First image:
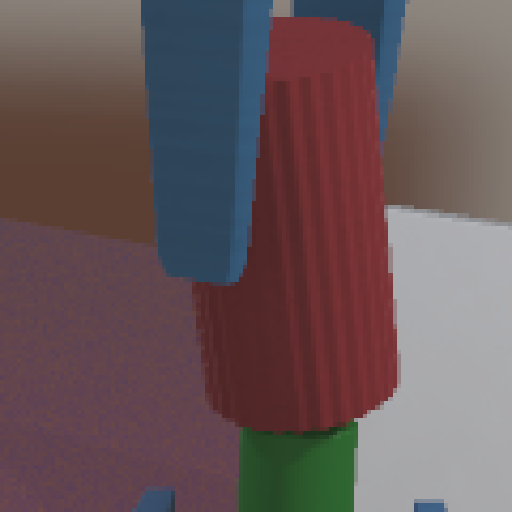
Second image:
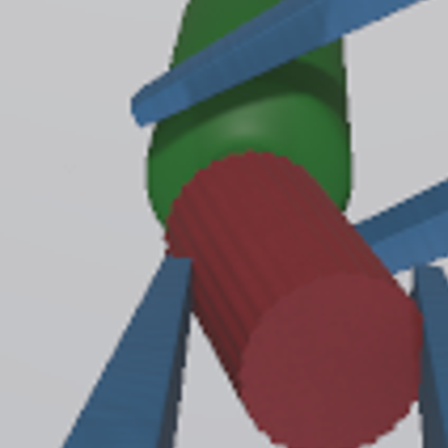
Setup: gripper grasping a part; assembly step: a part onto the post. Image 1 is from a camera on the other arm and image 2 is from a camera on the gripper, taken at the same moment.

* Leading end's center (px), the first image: (302,383)
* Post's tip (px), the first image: (299,420)
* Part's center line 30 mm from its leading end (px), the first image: (269,65)
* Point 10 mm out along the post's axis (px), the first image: (305,312)
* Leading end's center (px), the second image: (247,231)
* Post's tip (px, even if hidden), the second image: (245,221)
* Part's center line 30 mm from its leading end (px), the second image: (332,359)
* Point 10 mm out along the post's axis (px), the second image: (241,257)
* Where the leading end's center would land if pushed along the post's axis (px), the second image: (248,219)
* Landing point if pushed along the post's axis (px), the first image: (300,421)
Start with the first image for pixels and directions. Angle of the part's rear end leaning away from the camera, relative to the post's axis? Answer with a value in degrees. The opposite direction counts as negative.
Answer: -14
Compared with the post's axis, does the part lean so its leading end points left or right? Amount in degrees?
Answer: Right, 8 degrees
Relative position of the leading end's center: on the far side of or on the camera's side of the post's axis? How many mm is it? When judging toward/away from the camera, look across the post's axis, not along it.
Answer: 0 mm
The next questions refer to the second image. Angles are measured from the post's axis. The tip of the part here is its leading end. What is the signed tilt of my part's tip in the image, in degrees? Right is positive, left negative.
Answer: -16°
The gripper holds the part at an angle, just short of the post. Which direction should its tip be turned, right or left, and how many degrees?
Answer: Right, 16 degrees
